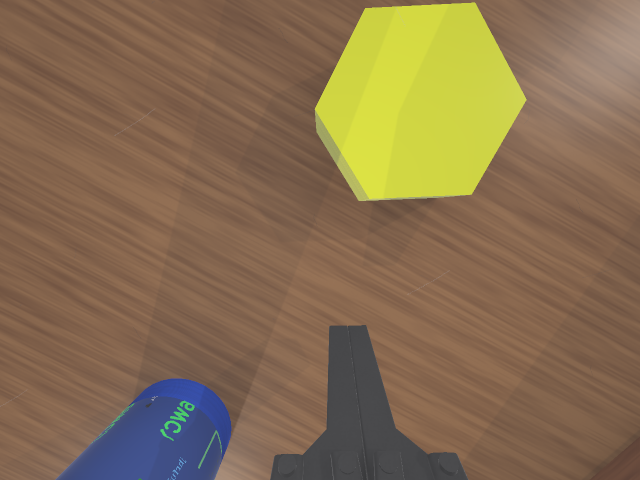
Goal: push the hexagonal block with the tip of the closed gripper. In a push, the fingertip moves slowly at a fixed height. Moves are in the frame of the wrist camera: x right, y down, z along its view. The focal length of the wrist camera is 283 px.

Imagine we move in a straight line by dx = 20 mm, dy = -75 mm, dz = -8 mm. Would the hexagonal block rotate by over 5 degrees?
No.
